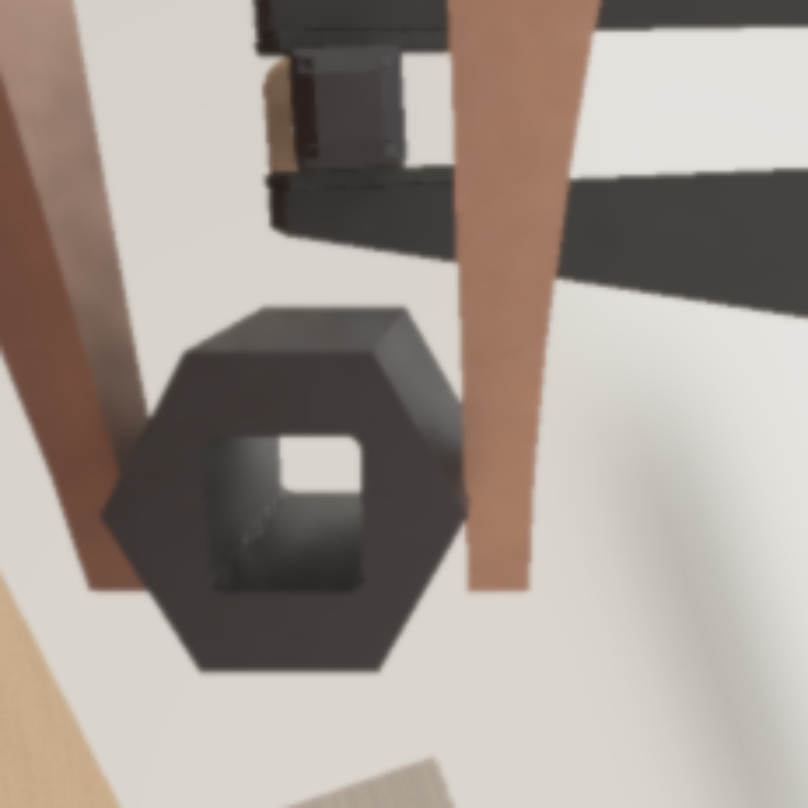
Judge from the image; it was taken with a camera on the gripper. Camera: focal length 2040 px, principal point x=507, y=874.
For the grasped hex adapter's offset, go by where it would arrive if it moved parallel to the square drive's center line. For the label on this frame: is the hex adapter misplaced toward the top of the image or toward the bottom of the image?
Bottom

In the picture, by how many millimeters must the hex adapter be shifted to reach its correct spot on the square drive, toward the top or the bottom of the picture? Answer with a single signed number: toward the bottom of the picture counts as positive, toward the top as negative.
-25.9 mm

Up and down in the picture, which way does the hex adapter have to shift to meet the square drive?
Up

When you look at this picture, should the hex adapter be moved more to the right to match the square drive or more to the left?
right

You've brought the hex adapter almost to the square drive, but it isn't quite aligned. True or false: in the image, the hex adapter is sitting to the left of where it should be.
True

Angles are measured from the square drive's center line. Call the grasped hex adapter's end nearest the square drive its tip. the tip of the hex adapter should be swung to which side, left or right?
left

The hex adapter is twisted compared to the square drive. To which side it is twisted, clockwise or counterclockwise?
Clockwise
